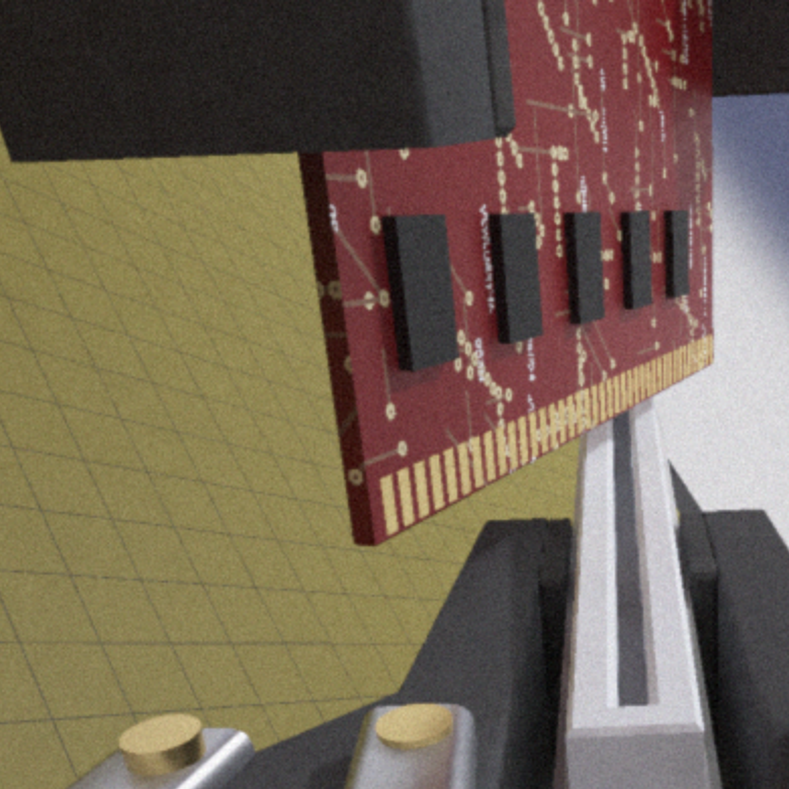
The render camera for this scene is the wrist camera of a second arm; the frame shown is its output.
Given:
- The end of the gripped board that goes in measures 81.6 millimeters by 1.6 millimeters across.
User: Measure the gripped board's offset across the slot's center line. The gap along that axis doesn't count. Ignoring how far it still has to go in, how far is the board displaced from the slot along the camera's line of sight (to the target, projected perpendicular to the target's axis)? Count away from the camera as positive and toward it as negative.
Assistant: +2 mm

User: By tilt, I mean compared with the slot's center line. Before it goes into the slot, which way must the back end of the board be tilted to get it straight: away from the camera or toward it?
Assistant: The back end must be tilted 6° toward the camera.

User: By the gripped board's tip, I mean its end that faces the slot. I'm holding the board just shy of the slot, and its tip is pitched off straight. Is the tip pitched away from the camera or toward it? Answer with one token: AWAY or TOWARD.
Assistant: TOWARD

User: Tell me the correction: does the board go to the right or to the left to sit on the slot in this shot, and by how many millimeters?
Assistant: To the right, 2 millimeters
